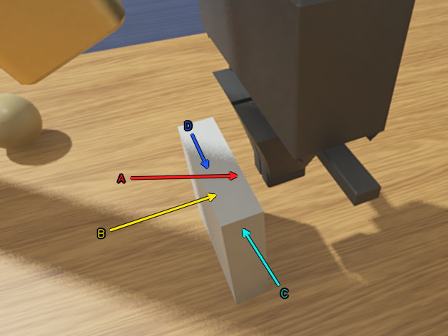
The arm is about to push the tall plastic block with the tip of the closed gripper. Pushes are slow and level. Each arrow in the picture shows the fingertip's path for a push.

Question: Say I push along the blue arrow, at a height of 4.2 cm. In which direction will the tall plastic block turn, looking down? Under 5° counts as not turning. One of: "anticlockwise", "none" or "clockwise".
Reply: none
